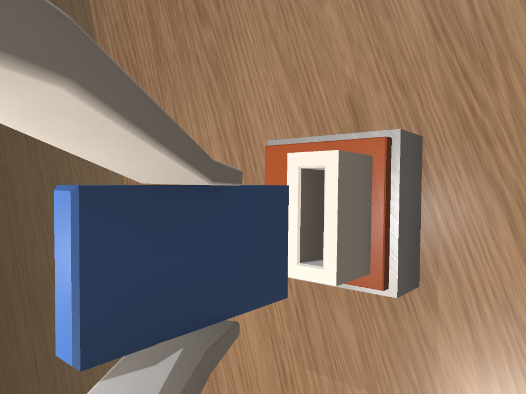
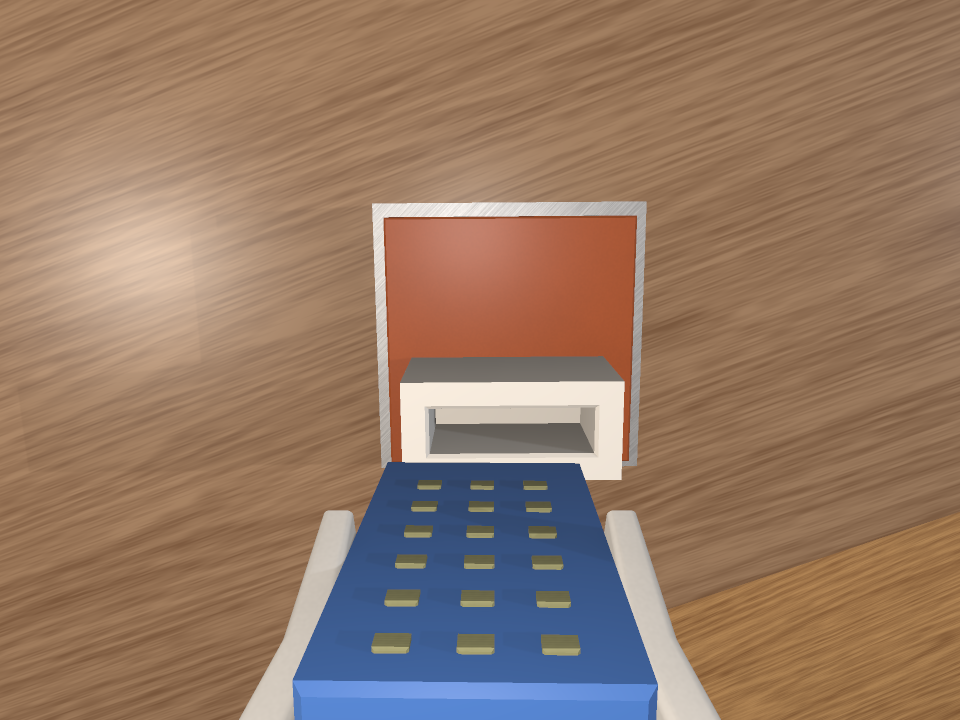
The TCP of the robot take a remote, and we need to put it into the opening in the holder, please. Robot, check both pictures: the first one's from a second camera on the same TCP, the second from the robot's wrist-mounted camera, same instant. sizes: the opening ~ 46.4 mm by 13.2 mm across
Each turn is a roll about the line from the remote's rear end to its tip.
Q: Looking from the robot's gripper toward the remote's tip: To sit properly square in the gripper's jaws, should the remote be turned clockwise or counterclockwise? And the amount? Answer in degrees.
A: 0 deg
